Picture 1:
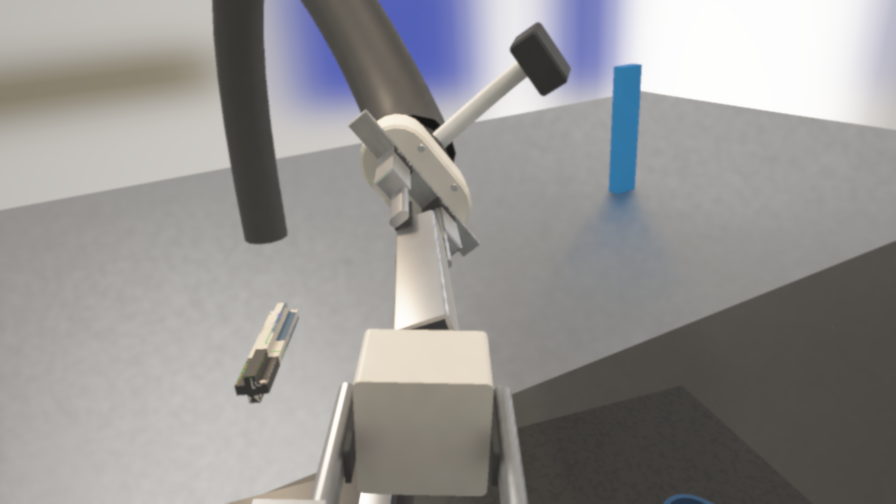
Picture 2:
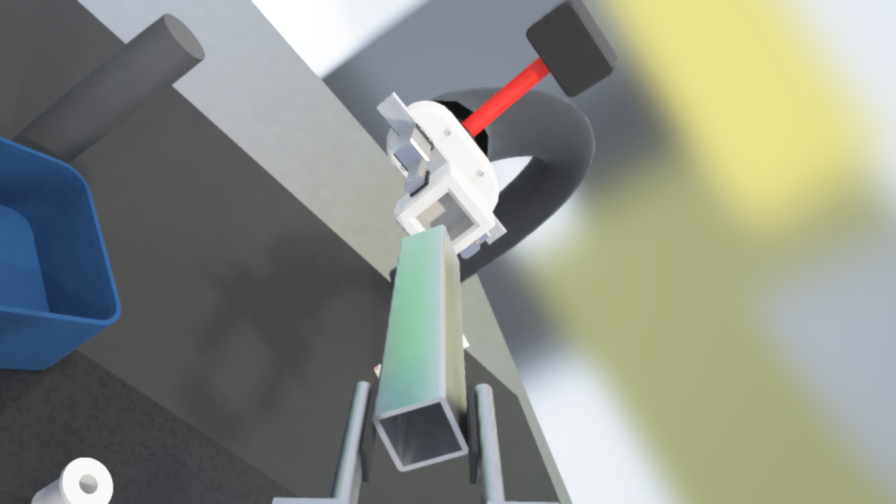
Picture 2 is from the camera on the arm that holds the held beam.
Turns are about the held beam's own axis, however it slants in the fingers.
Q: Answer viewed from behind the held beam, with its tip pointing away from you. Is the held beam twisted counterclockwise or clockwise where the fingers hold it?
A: Counterclockwise

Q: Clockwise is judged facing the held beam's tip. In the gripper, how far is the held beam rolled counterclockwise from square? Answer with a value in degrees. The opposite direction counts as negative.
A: -22

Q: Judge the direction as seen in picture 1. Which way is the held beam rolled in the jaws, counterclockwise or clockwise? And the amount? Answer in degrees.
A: 22° clockwise

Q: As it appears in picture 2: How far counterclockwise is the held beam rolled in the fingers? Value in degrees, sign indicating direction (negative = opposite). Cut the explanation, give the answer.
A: +22
